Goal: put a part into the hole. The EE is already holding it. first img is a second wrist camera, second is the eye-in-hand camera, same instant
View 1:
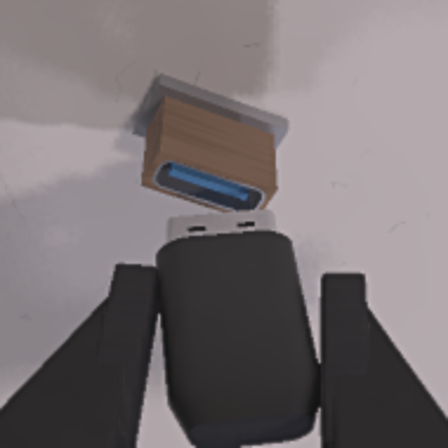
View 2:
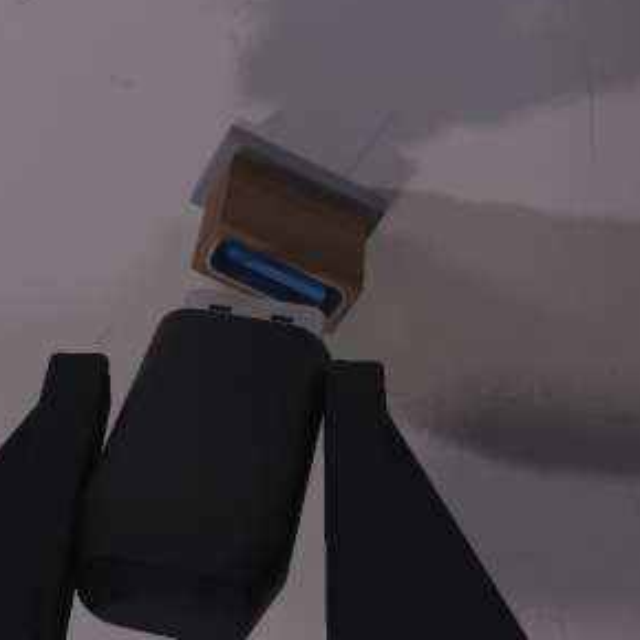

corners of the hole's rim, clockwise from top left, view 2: (224, 234), (347, 293), (327, 323), (205, 265)
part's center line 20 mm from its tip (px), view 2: (215, 440)
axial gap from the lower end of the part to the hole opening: 7.2 mm
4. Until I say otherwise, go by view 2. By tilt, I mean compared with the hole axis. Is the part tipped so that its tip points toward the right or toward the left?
Its tip points toward the right.
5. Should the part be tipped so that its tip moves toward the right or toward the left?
Its tip should move toward the left.
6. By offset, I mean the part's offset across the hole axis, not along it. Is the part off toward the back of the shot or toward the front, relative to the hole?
Toward the front
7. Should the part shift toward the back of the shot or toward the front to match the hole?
Toward the back
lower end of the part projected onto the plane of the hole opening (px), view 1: (219, 191)
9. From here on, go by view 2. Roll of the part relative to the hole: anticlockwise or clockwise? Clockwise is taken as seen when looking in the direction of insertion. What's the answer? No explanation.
anticlockwise
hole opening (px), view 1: (209, 188)
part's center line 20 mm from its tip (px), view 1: (234, 322)
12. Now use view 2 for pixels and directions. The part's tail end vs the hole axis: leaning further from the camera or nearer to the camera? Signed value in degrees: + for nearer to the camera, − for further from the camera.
2
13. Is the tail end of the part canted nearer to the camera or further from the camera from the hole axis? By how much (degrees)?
nearer, 2°
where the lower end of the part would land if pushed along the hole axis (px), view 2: (263, 273)
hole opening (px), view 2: (276, 279)
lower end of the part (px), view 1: (219, 222)
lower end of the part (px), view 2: (256, 313)
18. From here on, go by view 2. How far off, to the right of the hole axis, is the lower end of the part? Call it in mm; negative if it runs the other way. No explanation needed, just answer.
-1.8
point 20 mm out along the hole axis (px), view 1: (207, 279)
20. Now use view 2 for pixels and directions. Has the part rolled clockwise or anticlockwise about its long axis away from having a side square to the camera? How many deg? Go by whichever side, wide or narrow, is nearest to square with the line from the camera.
anticlockwise, 14°
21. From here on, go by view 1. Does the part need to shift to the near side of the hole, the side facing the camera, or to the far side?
near
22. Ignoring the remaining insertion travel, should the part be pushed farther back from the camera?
No.
